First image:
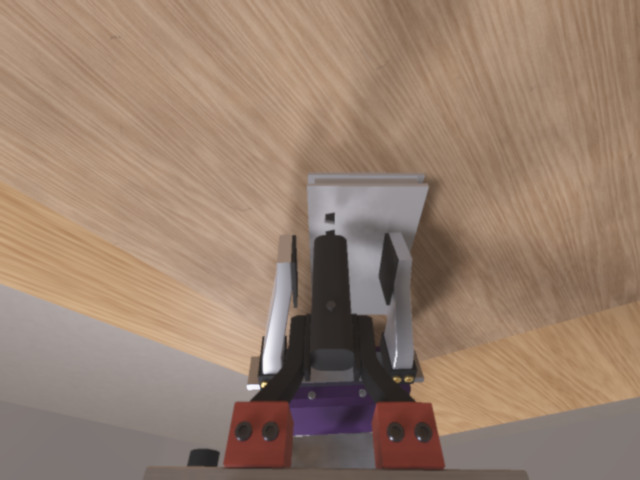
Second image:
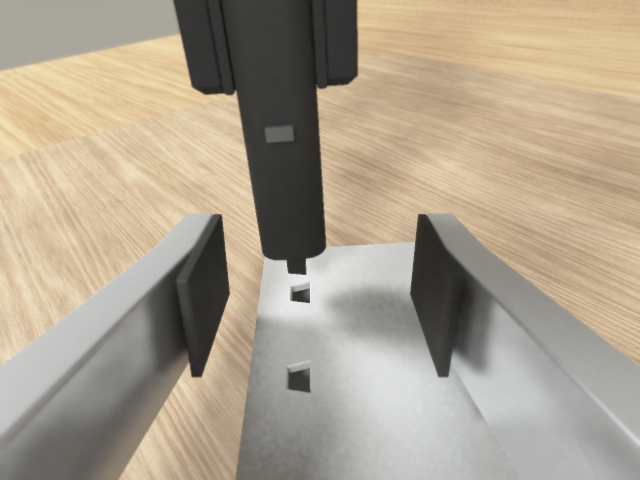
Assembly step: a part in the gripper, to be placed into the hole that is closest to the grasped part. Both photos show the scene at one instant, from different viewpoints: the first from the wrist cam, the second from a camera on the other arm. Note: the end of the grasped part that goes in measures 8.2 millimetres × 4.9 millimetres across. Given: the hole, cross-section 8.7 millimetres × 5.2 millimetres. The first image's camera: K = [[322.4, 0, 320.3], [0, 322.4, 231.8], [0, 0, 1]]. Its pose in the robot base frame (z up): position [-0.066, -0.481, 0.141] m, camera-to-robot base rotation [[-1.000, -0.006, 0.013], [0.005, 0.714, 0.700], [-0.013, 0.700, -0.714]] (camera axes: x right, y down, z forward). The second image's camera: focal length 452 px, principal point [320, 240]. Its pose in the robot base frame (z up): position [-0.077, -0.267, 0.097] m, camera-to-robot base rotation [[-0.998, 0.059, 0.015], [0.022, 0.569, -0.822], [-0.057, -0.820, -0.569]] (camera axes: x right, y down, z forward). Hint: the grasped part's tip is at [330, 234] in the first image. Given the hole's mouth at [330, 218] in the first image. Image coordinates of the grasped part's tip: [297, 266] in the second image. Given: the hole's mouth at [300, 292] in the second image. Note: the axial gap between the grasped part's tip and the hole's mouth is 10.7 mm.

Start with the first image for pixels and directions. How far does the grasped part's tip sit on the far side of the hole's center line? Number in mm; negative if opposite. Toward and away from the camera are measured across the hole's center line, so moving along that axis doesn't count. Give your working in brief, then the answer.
The first image: tip at [330, 234], hole at [330, 218]
The second image: tip at [297, 266], hole at [300, 292]
Let g be the gap along the axis, d the offset away from the first image's camera, and s the offset to the right in the first image
s ≈ 0.0 mm
In the first image it looks 8.3 mm out along the axis: 0.67 g + 0.74 d = 8.3
In the second image it looks 7.0 mm out along the axis: 0.75 g - 0.66 d - 0.04 s = 7.0
Solving: g = 10.7 mm, d = 1.5 mm
So: +1.5
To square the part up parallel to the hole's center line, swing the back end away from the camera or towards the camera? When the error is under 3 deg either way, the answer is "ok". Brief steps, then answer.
If it were straight, the part would be seen about 45° from end-on
It's seen about 45° from end-on
Its back end leans 45 - 45 = 0°
So: ok
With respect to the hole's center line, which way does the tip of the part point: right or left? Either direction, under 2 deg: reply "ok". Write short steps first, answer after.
Tip at [330, 234]
50 mm back along its center line: [331, 321]
If it were straight, that would be at [331, 321]
The difference has a component of 0.0 px right
At about 2.46 px/mm, that's 0.0 / 2.46 = 0.0 mm
Its back end leans asin(0.0 / 50) = 0° that way
So: ok
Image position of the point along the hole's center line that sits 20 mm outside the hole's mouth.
[330, 245]
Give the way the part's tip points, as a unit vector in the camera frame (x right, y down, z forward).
[0.01, -0.70, 0.71]
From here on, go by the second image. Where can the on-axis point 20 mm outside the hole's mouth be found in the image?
[294, 234]
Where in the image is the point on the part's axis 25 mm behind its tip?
[288, 183]
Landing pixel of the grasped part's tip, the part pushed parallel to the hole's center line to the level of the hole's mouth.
[300, 296]
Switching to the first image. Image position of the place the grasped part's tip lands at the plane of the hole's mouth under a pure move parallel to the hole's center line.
[330, 220]
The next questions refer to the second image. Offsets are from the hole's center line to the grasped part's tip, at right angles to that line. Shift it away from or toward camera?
Away
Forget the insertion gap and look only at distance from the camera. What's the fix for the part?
Move it away from the camera.
